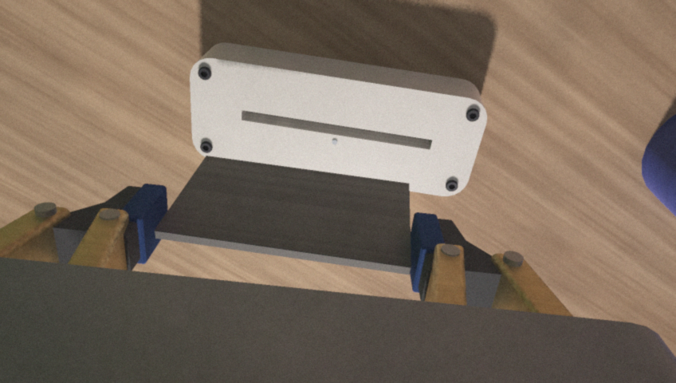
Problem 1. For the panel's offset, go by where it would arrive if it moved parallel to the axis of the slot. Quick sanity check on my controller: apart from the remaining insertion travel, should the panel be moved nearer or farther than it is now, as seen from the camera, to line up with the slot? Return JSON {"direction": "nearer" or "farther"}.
{"direction": "nearer"}

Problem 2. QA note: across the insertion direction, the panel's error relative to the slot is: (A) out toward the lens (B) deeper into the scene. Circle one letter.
B

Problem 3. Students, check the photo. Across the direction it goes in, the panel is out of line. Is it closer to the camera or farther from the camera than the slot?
Farther

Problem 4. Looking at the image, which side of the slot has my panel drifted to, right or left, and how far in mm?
Left, 6.0 mm

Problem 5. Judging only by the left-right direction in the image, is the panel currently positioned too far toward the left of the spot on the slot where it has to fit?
Yes

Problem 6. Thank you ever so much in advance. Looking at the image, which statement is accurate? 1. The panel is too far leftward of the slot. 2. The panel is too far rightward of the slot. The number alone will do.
1

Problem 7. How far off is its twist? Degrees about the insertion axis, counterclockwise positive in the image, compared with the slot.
+1.8

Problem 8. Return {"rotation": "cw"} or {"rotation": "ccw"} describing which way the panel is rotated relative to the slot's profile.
{"rotation": "ccw"}
